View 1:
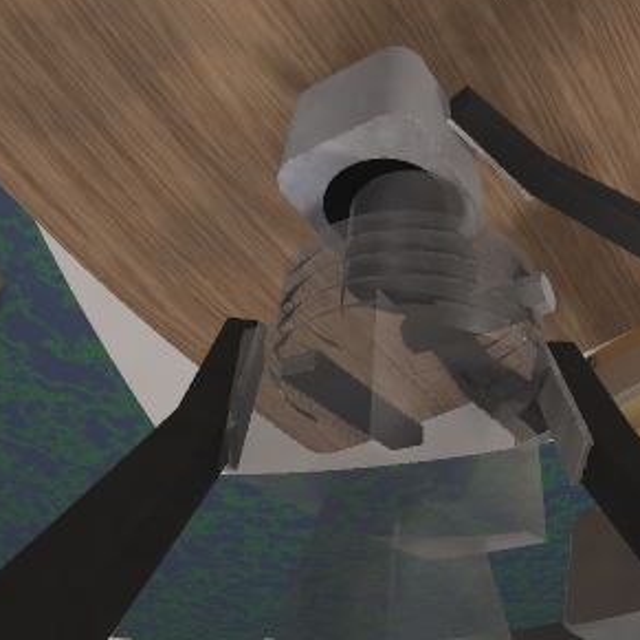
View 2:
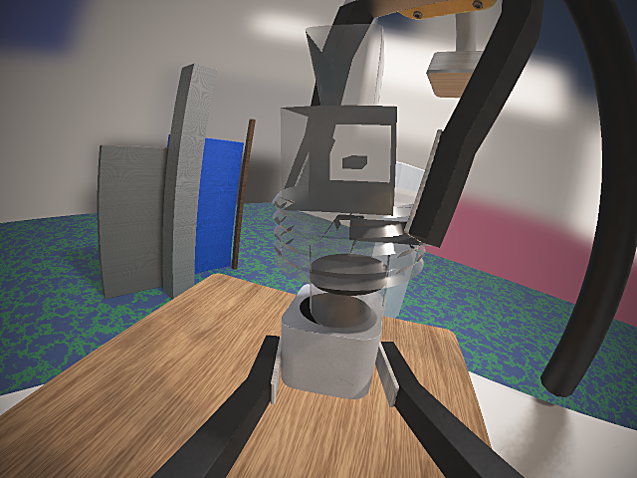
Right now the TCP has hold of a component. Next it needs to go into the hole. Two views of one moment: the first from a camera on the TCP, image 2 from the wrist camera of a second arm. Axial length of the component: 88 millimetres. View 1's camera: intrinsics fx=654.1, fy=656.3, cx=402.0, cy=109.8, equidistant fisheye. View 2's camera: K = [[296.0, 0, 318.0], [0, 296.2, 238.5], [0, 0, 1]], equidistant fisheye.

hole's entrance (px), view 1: (385,207)
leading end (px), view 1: (411,212)
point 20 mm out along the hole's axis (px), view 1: (382,277)
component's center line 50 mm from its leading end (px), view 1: (408,430)
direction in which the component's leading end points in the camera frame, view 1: [0.02, -0.62, 0.78]
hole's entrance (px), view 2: (335,308)
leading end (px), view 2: (347,312)
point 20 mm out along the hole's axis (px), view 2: (340,258)
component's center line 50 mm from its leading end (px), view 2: (351,169)
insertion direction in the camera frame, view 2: [-0.06, 0.96, 0.27]
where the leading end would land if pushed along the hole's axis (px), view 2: (346,314)
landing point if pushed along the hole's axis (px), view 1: (411,209)

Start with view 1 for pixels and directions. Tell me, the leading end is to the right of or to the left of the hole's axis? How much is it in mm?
right, 5.8 mm

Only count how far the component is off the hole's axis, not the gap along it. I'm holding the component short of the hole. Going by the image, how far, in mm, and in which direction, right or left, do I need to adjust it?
5.8 mm, left

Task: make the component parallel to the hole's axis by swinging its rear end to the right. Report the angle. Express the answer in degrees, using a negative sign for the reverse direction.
+0.8

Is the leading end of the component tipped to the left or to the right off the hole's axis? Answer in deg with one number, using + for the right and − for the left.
+0.8

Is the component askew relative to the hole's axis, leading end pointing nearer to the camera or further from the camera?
nearer

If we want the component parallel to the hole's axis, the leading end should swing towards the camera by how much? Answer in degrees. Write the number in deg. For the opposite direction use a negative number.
-4.6

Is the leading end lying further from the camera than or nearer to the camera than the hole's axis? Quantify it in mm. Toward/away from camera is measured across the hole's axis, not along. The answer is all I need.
further, 0.4 mm

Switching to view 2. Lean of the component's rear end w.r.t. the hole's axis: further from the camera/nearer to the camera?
nearer

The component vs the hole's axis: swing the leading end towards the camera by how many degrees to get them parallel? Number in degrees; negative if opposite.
+3.2
